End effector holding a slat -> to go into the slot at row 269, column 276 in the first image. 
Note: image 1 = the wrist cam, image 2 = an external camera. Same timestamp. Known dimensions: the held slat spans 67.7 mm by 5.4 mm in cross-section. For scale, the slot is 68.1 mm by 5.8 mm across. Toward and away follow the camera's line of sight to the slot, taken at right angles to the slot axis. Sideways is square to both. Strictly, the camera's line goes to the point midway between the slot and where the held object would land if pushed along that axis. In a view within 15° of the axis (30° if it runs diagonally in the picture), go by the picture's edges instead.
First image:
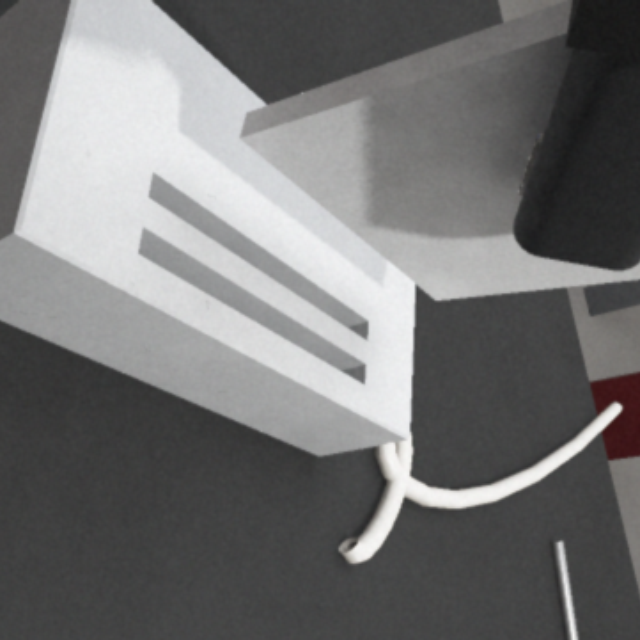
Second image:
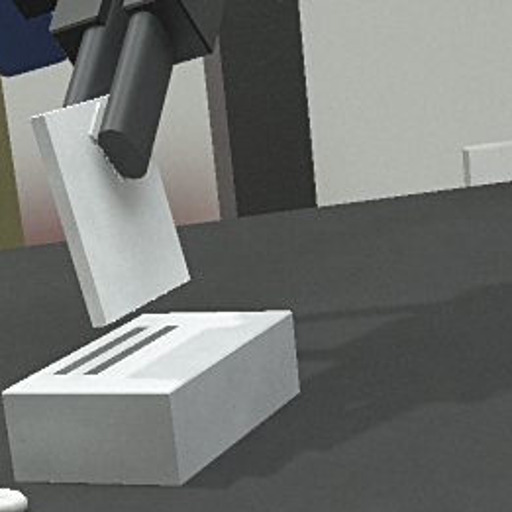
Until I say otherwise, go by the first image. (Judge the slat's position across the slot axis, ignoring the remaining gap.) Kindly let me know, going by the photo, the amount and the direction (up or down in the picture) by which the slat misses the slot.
Up, 3.4 mm
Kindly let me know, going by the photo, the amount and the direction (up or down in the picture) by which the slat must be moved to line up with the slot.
Down, 3.4 mm
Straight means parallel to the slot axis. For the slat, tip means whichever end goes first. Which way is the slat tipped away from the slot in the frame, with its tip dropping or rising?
rising
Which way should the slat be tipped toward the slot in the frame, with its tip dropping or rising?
dropping
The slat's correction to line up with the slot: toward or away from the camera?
Toward
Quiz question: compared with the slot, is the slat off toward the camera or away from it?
Away from it
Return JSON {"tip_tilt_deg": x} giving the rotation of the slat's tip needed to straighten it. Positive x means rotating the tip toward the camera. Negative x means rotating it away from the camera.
{"tip_tilt_deg": 7}
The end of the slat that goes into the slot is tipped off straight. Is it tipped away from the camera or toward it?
away
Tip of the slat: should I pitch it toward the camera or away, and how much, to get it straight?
Toward, 7°
